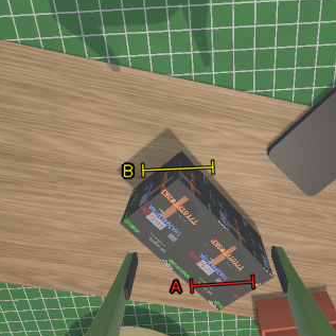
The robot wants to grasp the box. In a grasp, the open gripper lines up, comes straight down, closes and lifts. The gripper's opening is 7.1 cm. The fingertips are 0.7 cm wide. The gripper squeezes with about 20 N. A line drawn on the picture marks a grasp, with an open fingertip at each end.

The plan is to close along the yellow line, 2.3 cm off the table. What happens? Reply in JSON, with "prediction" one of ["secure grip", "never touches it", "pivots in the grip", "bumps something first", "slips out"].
{"prediction": "slips out"}
